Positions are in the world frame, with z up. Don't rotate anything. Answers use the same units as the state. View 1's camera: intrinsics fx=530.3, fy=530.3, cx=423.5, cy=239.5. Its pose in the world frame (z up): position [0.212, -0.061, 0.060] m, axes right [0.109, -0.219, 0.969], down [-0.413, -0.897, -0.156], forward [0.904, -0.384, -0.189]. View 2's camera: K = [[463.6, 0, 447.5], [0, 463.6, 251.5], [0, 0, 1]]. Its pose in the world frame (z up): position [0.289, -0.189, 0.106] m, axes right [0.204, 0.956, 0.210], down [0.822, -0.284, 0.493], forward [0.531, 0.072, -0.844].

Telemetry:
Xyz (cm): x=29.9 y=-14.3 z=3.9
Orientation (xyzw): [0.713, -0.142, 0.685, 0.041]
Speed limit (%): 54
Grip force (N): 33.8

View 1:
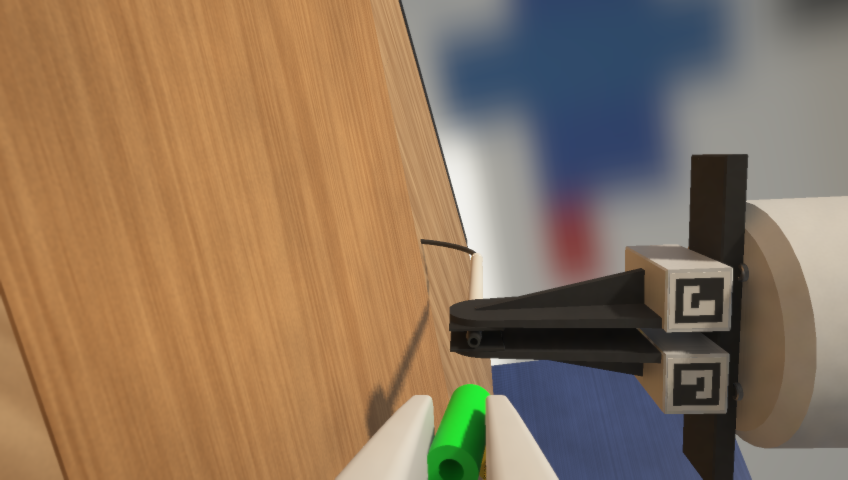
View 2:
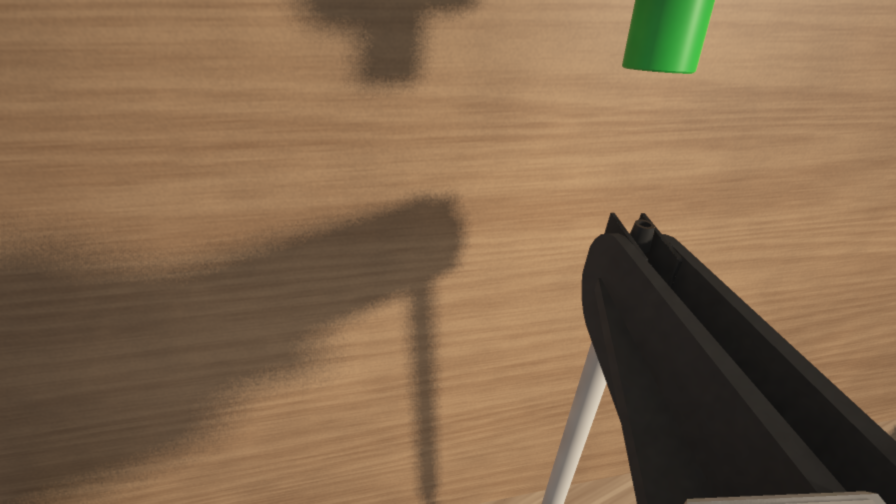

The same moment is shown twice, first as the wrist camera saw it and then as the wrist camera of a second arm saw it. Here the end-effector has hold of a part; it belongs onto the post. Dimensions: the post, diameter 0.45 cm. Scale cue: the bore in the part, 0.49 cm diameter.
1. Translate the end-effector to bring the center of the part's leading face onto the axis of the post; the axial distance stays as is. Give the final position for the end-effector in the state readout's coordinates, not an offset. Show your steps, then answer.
Now at x=29.9 y=-14.3 z=3.9
Move by x=0.2 y=0.5 z=0.1
x: 29.9 + 0.2 = 30.1
y: -14.3 + 0.5 = -13.8
z: 3.9 + 0.1 = 4.0
Final answer: x=30.1 y=-13.8 z=4.0
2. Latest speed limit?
54%
